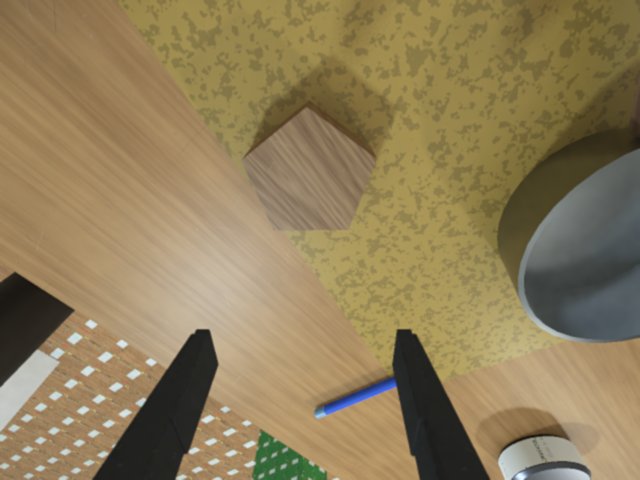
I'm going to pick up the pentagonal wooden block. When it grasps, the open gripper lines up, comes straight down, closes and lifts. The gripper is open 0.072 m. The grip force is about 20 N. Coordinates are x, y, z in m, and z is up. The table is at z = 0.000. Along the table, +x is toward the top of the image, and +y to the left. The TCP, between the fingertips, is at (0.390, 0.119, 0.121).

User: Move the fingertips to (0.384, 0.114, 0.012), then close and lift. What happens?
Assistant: It slips out as the fingers close.
